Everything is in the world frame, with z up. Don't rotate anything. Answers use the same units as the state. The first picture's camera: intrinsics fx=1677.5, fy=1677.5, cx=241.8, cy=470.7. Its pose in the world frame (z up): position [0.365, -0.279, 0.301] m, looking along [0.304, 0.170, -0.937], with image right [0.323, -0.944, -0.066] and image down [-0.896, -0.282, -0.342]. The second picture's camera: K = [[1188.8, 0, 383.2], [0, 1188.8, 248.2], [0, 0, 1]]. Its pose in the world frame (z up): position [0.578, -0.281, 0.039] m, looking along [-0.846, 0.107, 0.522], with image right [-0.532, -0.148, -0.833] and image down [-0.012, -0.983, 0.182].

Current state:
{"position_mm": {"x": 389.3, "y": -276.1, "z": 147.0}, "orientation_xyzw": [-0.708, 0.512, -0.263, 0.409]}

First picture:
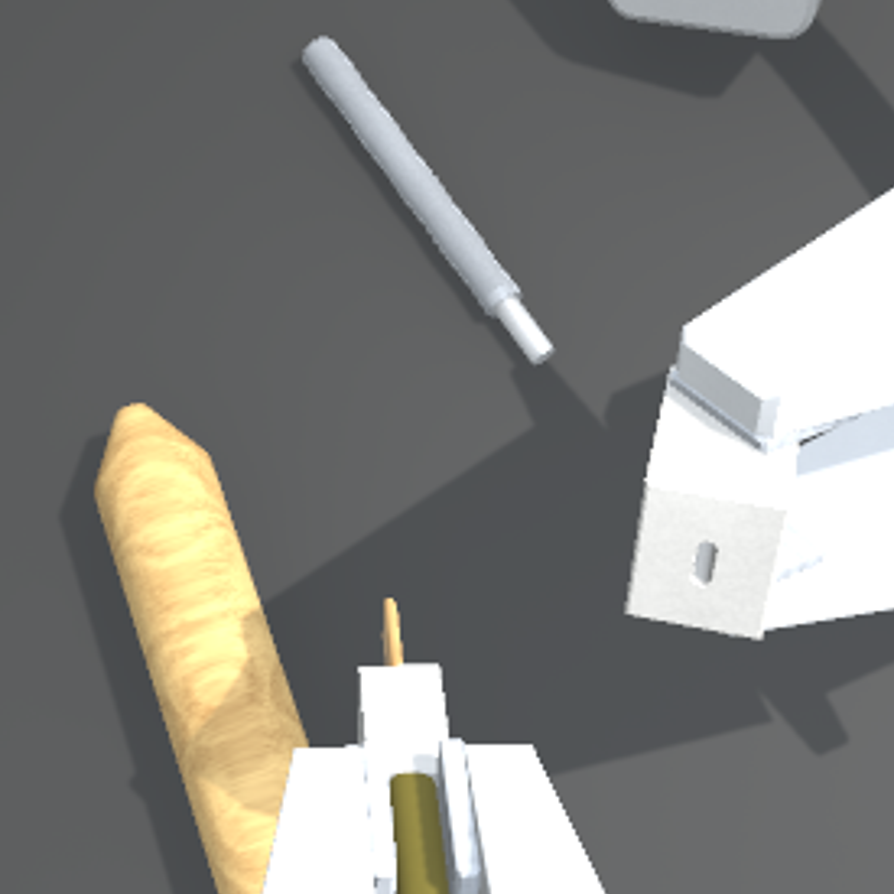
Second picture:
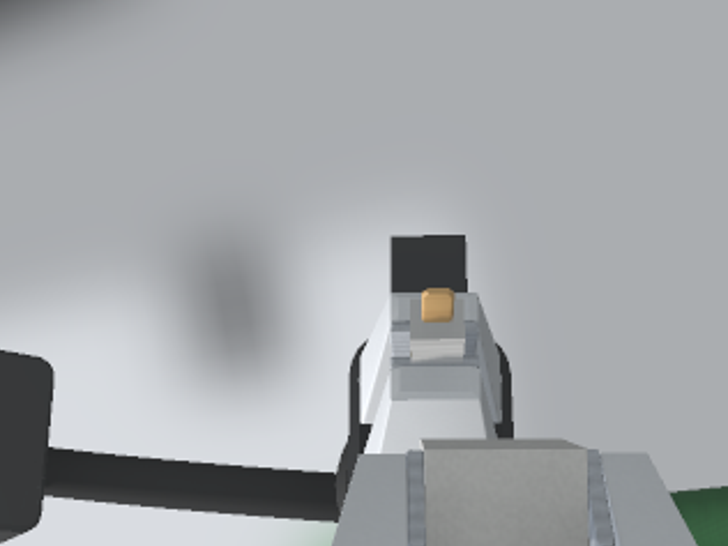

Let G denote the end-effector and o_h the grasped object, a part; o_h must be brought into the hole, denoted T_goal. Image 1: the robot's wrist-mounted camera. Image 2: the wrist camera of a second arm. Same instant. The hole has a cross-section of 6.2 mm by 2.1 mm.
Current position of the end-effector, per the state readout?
{"x": 389.3, "y": -276.1, "z": 147.0}

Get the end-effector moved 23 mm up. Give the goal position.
{"x": 389.3, "y": -276.1, "z": 170.0}

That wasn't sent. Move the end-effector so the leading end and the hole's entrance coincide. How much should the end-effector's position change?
{"x": 19.8, "y": -30.8, "z": -14.5}
